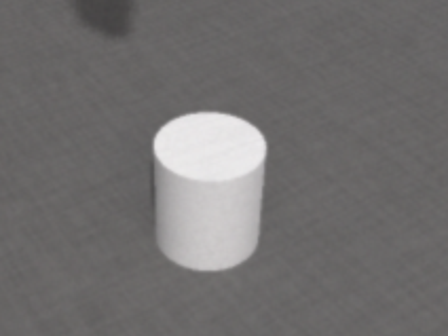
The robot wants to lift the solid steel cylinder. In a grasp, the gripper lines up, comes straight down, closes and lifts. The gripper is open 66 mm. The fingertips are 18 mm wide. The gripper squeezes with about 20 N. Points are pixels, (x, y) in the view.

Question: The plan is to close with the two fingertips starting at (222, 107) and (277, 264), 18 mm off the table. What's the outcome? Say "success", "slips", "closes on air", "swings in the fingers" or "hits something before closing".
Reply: success
